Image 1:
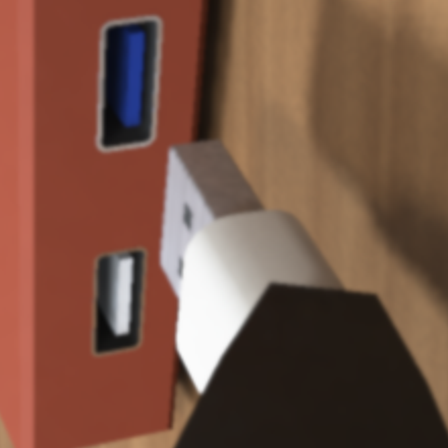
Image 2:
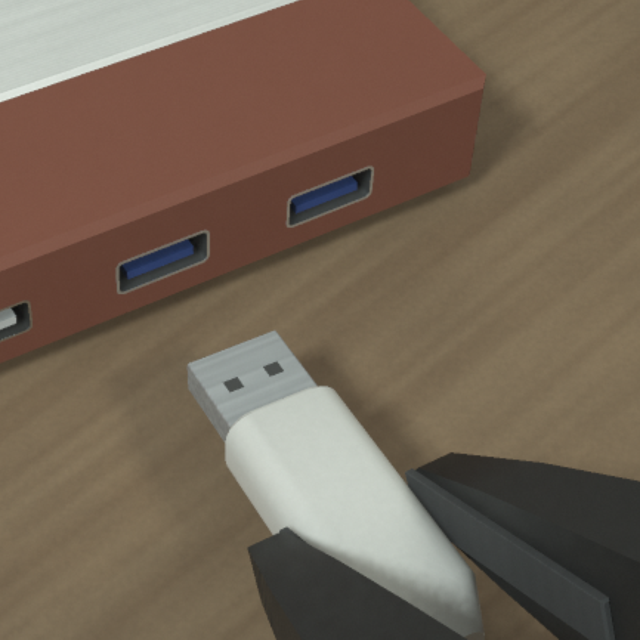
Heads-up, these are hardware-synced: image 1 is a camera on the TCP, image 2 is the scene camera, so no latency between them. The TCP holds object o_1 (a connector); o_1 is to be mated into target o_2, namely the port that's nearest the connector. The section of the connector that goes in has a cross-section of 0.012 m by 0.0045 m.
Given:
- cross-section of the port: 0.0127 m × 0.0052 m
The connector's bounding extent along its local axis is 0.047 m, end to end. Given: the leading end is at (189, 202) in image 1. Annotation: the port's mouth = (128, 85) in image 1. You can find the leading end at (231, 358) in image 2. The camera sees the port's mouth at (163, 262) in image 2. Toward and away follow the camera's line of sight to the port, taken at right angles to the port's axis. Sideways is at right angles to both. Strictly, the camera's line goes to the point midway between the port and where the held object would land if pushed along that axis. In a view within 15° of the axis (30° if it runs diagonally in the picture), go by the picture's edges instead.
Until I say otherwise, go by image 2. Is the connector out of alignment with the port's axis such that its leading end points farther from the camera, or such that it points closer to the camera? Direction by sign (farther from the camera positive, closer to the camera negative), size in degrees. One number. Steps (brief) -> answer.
Leading end at (231, 358)
30 mm back along its center line: (359, 538)
If it were straight, that would be at (366, 544)
The difference has a component of 8.5 px closer to the camera
At about 4.14 px/mm, that's 8.5 / 4.14 = 2.1 mm
Its rear end leans asin(2.1 / 30) = 4° that way, so its leading end points farther from the camera
Answer: 4
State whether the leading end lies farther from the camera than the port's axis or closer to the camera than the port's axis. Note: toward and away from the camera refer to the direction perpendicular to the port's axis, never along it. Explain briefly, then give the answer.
Image 2: leading end at (231, 358), port at (163, 262)
Image 1: leading end at (189, 202), port at (128, 85)
Let g be the gap along the axis, d the offset away from image 2's camera, and s the offset to the right in image 2
s ≈ -0.2 mm
In image 2 it looks 14.2 mm out along the axis: 0.79 g + 0.62 d = 14.2
In image 1 it looks -1.9 mm across the axis (right is positive): 0.98 d + 0.21 s = -1.9
Solving: g = 19.5 mm, d = -1.9 mm
Answer: Closer
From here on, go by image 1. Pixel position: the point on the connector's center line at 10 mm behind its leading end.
(229, 271)
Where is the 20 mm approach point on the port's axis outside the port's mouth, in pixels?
(210, 192)
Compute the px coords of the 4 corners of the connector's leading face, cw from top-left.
(169, 143), (221, 137), (208, 256), (159, 263)
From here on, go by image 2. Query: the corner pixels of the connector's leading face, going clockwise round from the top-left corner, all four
(186, 363), (275, 328), (275, 354), (187, 388)
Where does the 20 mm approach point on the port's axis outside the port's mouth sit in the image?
(239, 367)
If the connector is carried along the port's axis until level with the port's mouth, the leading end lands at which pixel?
(156, 255)
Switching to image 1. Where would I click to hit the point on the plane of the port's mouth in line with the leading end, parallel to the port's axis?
(111, 96)
